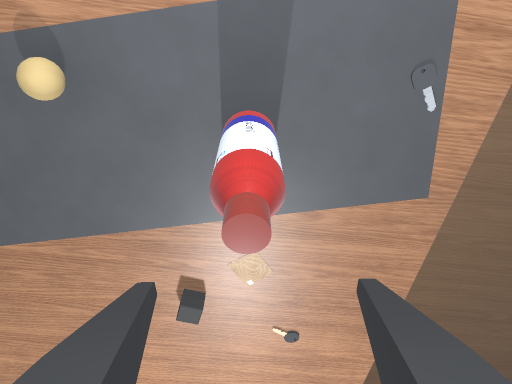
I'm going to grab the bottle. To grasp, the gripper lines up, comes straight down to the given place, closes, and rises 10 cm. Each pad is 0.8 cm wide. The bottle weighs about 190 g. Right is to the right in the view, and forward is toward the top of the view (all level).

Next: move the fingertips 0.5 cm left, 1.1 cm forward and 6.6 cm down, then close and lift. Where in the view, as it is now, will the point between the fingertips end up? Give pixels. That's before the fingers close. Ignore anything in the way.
(246, 186)

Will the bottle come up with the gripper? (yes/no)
no

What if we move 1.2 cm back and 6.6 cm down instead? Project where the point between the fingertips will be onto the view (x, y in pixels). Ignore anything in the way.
(255, 219)

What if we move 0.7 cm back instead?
(256, 297)

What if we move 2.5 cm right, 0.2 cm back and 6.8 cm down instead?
(297, 203)

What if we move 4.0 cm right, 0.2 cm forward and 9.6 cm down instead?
(315, 176)

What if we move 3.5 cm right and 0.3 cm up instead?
(342, 290)

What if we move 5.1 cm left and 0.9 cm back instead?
(138, 302)

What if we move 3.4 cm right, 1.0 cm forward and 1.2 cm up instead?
(348, 289)
